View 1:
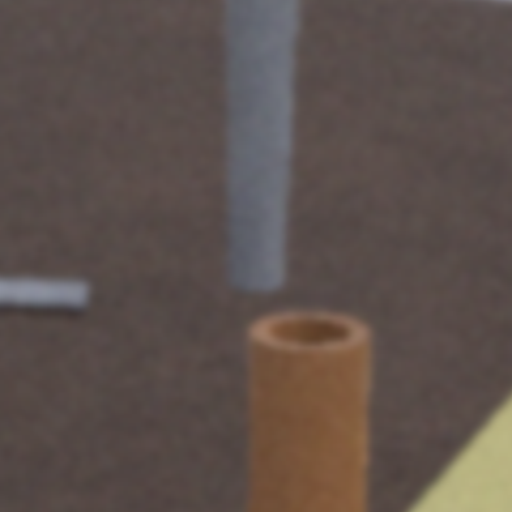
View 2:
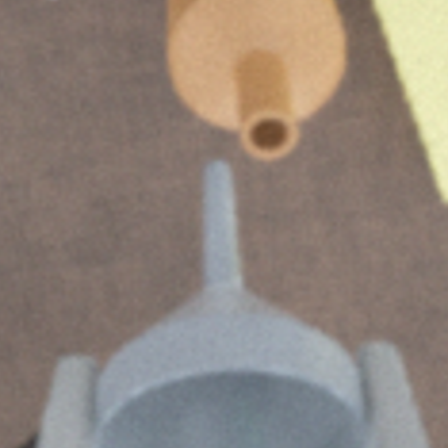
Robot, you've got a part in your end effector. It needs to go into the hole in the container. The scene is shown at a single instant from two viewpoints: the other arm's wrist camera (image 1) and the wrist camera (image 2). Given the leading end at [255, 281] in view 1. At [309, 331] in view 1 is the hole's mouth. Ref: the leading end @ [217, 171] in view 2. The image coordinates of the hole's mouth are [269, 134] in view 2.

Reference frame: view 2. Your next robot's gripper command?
Shift the part 11.3 mm right and 1.9 mm closer to the camera. Then guide it straight in.

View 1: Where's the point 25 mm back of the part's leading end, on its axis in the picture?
[262, 16]

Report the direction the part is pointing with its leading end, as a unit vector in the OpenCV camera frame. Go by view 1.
[-0.06, 0.93, 0.35]

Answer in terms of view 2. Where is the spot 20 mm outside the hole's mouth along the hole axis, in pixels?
[278, 193]

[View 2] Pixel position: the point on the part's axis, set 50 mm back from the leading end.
[226, 357]

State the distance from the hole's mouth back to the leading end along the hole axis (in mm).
8.2 mm

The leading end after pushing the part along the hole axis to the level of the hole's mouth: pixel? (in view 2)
[215, 148]

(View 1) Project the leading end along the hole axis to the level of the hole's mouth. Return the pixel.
[254, 364]

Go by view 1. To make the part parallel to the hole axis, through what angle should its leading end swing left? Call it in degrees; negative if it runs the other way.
-1
